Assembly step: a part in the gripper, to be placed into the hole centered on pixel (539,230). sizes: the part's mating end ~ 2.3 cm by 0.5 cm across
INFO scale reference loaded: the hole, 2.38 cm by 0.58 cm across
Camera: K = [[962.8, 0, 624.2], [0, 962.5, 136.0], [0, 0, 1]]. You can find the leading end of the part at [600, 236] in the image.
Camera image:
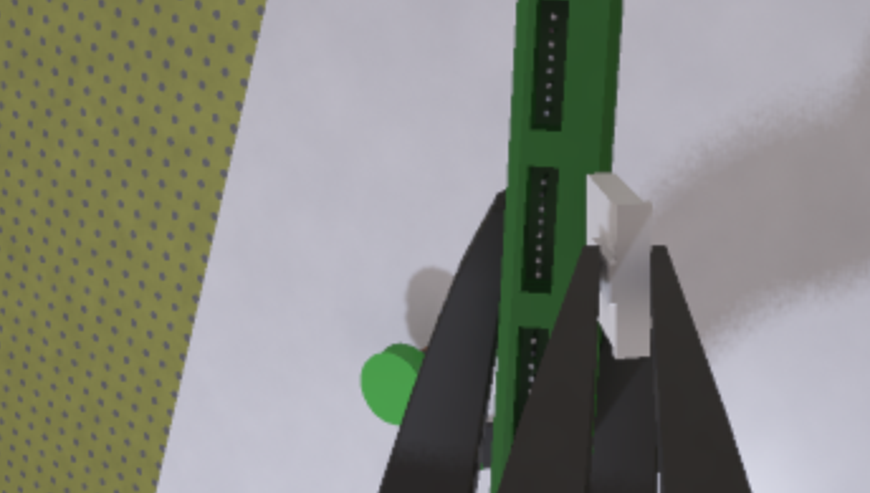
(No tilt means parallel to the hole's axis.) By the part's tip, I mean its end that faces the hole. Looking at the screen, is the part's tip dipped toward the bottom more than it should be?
No

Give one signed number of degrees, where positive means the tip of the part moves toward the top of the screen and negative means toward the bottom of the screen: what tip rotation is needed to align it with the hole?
-4

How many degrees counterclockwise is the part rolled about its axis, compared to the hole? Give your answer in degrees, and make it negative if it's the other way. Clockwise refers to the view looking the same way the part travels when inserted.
+4

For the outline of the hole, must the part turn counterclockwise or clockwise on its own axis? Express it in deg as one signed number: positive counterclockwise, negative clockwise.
-4

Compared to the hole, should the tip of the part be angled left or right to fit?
Right.

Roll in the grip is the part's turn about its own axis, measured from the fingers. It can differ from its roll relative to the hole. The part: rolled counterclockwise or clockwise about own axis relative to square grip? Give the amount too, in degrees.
0°

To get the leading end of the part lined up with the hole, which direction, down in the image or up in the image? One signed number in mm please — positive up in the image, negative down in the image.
-0.5
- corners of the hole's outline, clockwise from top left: [527, 165], [559, 167], [551, 294], [520, 292]
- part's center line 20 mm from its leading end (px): [626, 272]
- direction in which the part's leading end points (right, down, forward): [-0.23, -0.18, 0.96]

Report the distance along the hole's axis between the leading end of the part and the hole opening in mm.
Unclear when looking along the axis: about 0 to 15 mm. A look from the side would help.
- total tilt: 14°
